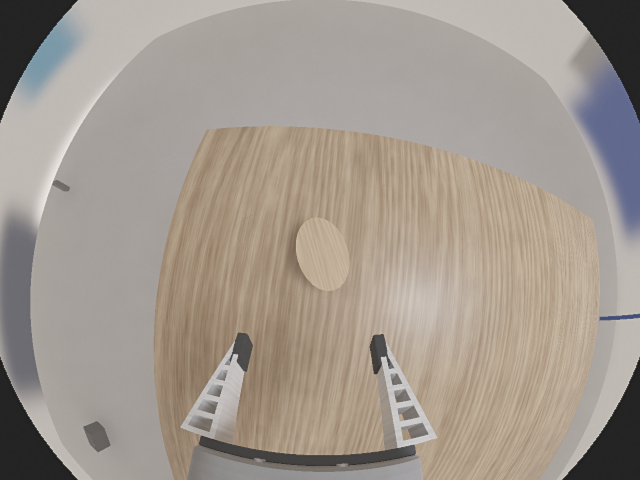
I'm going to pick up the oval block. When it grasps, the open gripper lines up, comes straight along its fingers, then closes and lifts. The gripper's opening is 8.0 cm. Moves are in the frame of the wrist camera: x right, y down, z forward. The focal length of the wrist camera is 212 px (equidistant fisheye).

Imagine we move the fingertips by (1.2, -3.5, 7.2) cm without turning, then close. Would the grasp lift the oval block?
No.

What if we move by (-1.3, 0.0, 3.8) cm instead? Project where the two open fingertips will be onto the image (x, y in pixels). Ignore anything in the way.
(250, 318) and (345, 320)

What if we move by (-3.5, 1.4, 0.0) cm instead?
(209, 350) and (317, 360)
